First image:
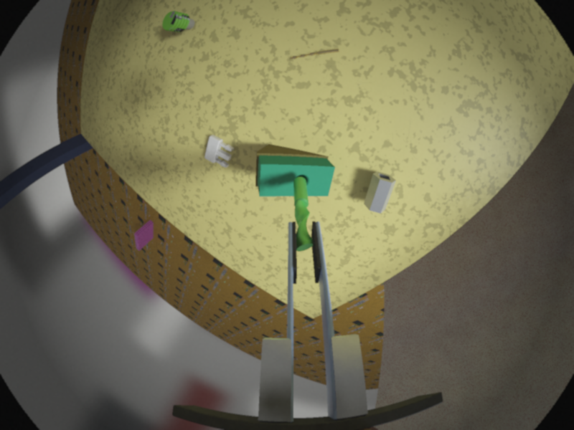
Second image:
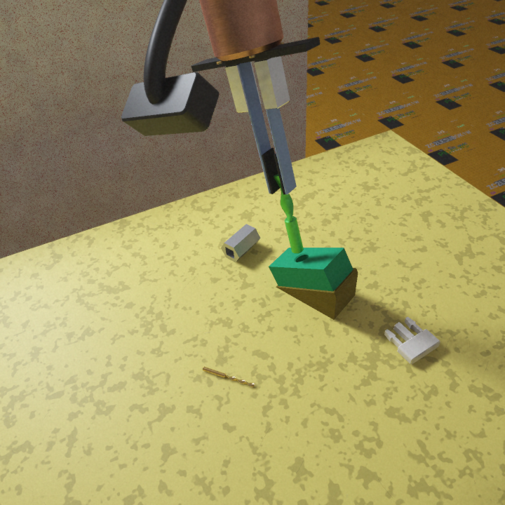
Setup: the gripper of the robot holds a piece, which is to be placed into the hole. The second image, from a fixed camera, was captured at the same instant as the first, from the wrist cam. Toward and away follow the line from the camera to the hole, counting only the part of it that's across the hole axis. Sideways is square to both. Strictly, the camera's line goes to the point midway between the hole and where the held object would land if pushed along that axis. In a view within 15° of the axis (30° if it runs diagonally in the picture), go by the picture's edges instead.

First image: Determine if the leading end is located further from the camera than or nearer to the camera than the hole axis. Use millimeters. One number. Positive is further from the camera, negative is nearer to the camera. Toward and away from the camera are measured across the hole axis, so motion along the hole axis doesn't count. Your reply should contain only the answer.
-8.3
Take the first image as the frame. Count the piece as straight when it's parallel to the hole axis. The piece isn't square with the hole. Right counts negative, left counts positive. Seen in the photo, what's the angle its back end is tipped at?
12°
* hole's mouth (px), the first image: (301, 181)
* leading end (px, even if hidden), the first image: (299, 181)
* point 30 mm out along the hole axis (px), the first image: (309, 195)
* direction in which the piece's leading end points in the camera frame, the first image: [0.01, -0.65, 0.76]
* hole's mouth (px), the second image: (301, 257)
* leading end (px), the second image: (297, 251)
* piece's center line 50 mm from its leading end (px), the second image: (287, 208)
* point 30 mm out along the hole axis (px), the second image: (290, 234)
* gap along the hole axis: 12.5 mm
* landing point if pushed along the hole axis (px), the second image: (302, 260)
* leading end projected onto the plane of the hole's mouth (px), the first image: (296, 176)
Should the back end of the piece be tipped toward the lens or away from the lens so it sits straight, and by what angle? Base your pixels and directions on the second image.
Away from the lens, 6°
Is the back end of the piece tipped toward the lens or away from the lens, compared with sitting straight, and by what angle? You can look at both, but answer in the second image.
Toward the lens, 6°
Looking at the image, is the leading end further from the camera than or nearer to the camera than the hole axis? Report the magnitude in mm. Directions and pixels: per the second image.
nearer, 8.5 mm
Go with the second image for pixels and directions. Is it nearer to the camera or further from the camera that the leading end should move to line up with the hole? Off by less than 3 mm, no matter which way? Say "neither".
further
